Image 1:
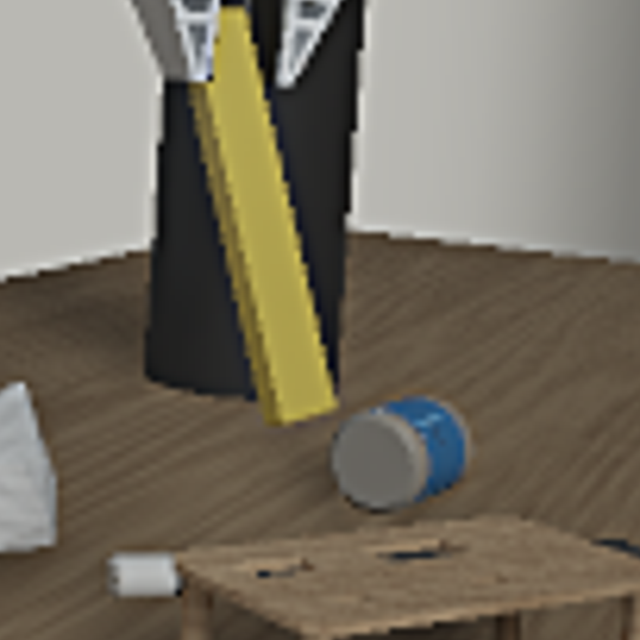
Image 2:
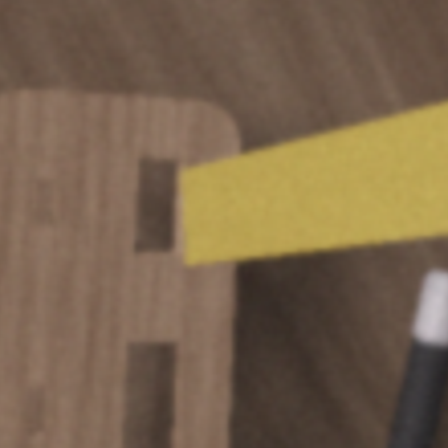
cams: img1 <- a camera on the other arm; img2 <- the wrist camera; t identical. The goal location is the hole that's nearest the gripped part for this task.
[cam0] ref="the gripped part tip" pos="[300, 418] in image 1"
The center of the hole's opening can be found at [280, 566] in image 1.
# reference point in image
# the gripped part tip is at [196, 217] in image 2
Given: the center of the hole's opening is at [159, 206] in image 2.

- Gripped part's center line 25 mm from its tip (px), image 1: [267, 272]
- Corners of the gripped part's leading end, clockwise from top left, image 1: [265, 426], [318, 411], [336, 410], [282, 425]
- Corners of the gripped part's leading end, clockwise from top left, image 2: [179, 171], [207, 171], [213, 264], [184, 265]
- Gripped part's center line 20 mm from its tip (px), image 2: [288, 200]
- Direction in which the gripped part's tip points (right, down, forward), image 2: [-0.58, 0.13, 0.81]
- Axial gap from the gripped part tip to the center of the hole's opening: 25.6 mm
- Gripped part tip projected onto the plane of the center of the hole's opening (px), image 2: [148, 209]
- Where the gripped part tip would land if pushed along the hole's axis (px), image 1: [289, 569]
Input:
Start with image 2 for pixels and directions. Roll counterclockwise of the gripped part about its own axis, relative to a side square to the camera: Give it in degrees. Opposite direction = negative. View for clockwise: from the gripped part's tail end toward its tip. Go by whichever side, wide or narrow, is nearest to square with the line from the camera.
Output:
-8
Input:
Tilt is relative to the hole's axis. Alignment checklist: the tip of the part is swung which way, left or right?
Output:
left
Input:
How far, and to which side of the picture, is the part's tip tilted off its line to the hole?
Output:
16° to the left
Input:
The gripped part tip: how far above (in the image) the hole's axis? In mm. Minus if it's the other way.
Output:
-0.4
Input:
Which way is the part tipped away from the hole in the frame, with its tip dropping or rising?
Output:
dropping
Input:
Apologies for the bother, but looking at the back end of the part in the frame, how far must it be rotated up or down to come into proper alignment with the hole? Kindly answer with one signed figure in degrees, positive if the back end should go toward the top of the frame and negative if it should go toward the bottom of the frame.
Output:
-8°
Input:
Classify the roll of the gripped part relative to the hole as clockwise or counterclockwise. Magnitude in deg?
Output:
Counterclockwise, 2°
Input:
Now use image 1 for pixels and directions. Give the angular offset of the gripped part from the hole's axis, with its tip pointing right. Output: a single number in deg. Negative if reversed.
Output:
17
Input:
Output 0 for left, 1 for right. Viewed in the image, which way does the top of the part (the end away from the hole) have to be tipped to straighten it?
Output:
1
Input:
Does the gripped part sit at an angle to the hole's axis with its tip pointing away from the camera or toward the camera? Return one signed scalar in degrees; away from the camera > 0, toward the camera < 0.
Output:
-6
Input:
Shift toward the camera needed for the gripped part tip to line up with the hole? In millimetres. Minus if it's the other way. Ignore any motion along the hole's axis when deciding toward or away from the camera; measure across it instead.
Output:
-1.0
